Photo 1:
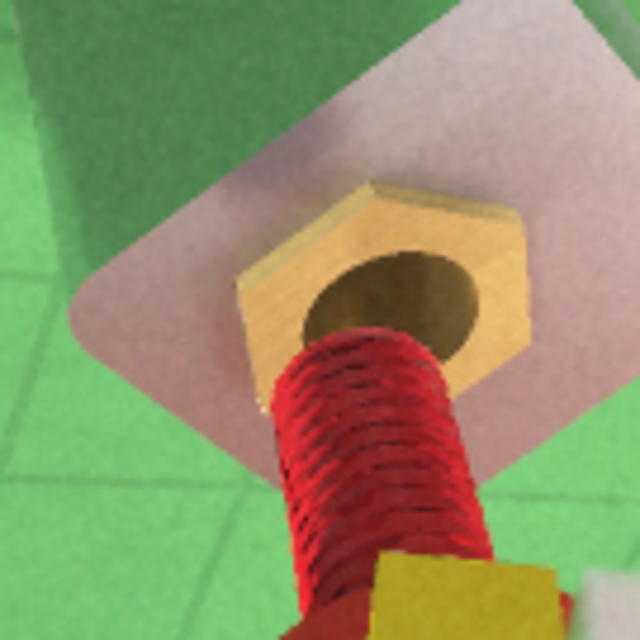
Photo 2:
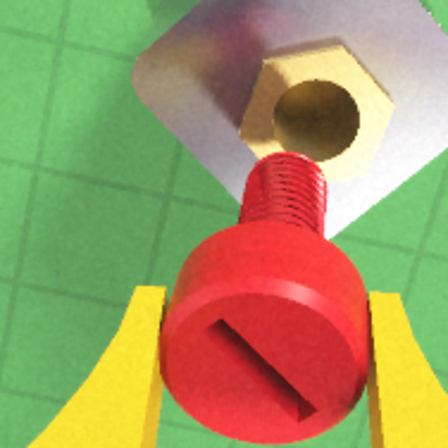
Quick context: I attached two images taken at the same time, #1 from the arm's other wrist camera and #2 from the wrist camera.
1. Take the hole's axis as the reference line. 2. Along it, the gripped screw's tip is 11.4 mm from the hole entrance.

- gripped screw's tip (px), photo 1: (358, 394)
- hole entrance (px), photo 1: (392, 321)
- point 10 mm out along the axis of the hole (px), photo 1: (427, 419)
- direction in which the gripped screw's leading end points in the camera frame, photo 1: [-0.20, -0.48, 0.85]
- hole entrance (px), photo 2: (316, 121)
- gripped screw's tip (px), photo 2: (287, 185)
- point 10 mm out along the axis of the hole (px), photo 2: (320, 144)
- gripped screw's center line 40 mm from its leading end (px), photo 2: (260, 370)
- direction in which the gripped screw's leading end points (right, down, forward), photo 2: [0.10, -0.44, 0.89]
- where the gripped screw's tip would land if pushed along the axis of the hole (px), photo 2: (284, 156)
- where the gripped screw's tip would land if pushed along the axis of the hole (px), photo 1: (320, 280)

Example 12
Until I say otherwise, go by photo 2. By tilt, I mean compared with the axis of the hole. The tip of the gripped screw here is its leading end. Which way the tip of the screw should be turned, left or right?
It should be turned to the left.

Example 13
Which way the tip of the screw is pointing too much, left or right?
It points too much to the right.

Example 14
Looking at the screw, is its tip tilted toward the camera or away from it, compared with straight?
toward

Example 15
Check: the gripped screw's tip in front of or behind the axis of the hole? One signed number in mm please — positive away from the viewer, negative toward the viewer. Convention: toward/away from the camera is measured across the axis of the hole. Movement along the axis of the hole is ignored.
5.0

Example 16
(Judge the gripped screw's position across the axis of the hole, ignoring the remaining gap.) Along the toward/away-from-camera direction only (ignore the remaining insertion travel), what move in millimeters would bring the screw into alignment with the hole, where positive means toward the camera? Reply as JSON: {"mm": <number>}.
{"mm": 5.0}
